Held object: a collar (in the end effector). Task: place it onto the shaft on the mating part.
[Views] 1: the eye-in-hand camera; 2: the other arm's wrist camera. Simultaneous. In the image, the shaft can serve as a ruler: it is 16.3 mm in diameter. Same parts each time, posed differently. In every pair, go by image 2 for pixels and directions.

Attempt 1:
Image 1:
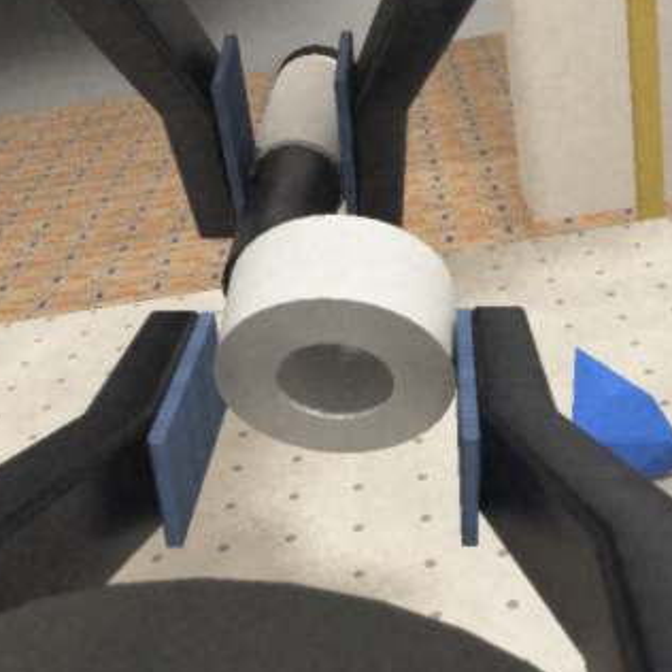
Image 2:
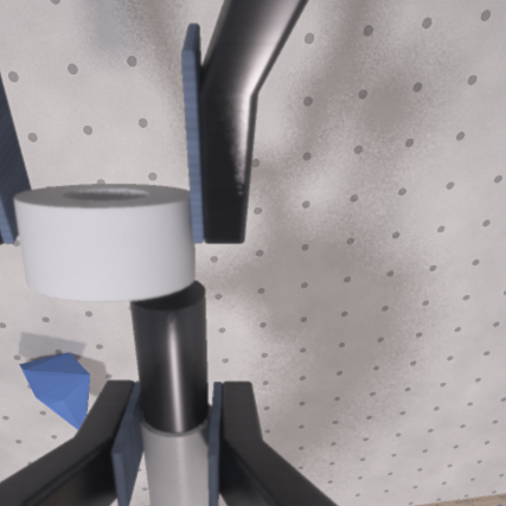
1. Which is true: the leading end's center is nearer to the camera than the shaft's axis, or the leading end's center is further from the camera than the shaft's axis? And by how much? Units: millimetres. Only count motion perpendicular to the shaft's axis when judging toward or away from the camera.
Further, 1.9 mm
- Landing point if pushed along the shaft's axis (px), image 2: (114, 292)
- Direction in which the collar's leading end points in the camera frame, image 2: [-0.01, 0.89, 0.46]

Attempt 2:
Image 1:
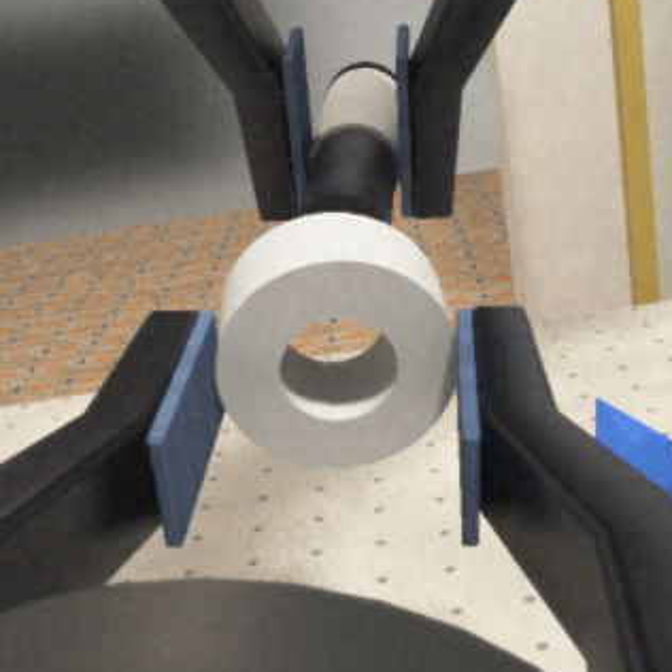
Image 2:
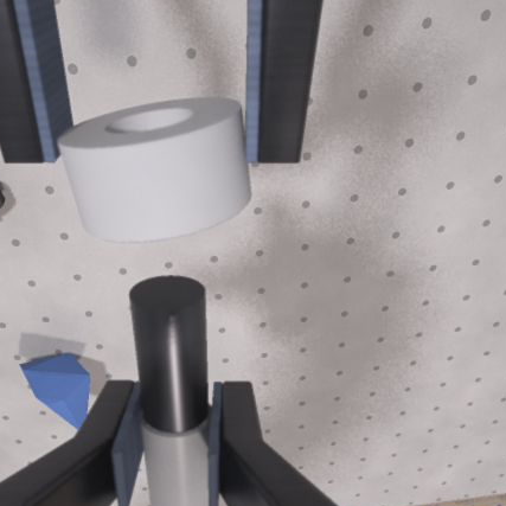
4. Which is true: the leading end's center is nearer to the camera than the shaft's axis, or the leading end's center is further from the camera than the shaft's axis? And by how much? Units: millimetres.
Further, 5.5 mm
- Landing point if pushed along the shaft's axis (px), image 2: (172, 280)
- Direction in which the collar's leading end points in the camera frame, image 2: [0.15, 0.79, 0.60]
